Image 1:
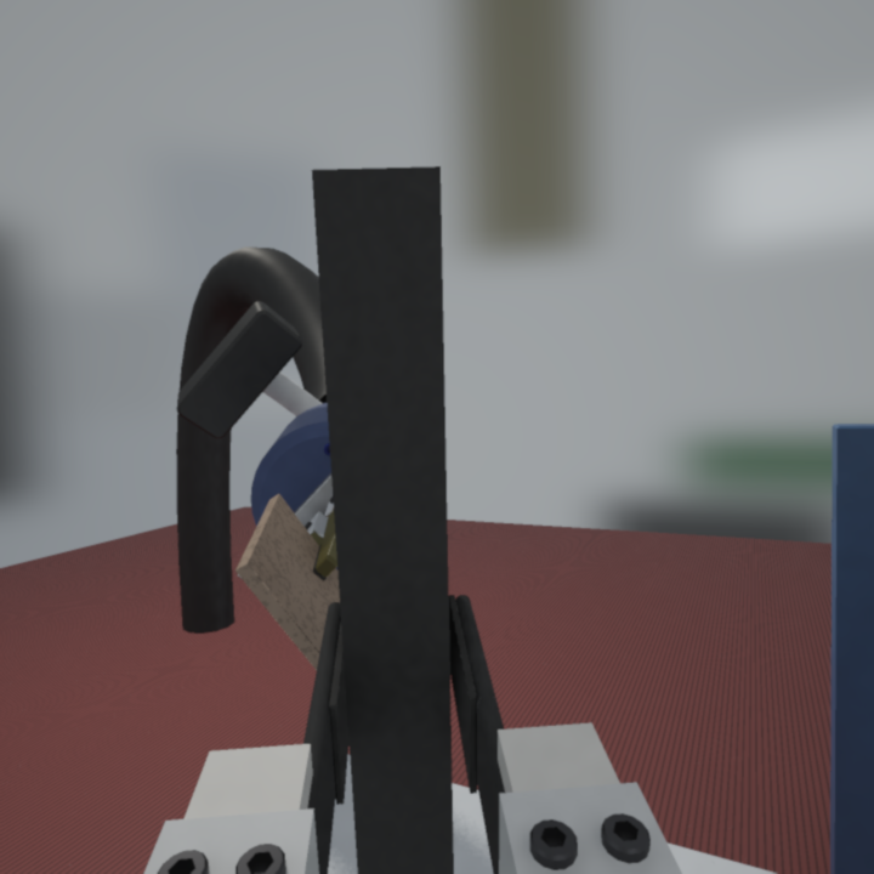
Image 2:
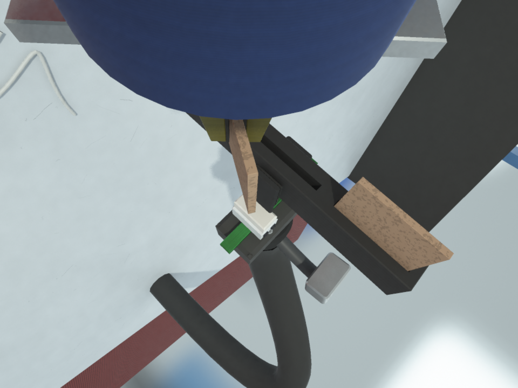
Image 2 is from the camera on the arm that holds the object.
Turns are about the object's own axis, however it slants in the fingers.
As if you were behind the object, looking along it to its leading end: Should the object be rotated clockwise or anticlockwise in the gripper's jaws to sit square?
Clockwise
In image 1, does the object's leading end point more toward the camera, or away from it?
Toward
